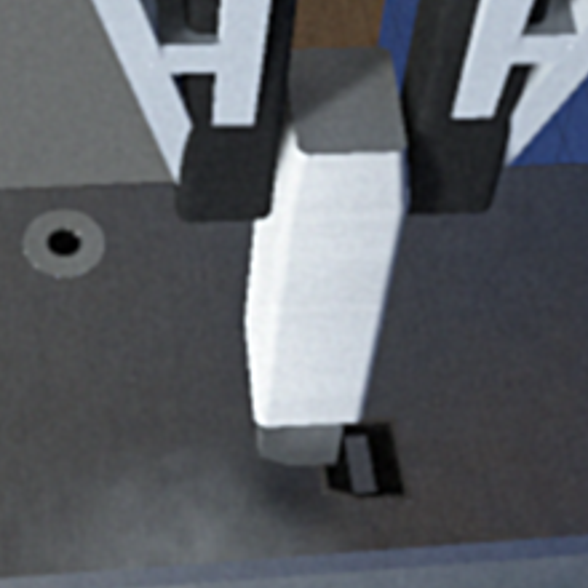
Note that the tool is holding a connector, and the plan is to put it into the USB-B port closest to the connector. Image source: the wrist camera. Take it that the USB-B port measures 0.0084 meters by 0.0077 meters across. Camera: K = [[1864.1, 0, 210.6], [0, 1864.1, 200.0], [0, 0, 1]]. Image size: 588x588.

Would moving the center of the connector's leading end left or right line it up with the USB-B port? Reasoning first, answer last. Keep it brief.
Tip at (293, 429), USB-B port at (361, 460)
Gap along the axis ≈ 6.6 mm
Pushed straight in, it lands at (285, 462)
Its miss has a component of 72.0 px left
Scale that way ≈ 9.94 px/mm
Offset = 72.0 / 9.94 = 7.2 mm
Answer: right
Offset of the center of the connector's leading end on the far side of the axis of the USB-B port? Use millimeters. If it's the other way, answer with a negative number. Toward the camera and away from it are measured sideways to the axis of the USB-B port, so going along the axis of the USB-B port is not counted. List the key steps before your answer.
Tip at (293, 429), USB-B port at (361, 460)
Gap along the axis ≈ 6.6 mm
Pushed straight in, it lands at (285, 462)
Its miss has a component of 22.3 px closer to the camera
Scale that way ≈ 8.65 px/mm
Offset = 22.3 / 8.65 = 2.6 mm
Answer: -2.6
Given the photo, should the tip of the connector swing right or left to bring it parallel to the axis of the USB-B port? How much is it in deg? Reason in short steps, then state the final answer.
Tip at (293, 429)
50 mm back along its center line: (341, 117)
If it were straight, that would be at (371, 105)
The difference has a component of 25.1 px left
At about 13.13 px/mm, that's 25.1 / 13.13 = 1.9 mm
Its tail end leans asin(1.9 / 50) = 2° that way, so its tip points right
Answer: left, 2°
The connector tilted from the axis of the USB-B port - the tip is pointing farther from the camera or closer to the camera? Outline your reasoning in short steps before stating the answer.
If it were straight, the connector would be seen about 30° from end-on
It's seen about 28° from end-on
Its tail end leans 30 - 28 = 2° closer to the camera, so its tip points farther from the camera
Answer: farther
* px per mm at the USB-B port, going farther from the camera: 8.6
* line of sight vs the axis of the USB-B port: 30°
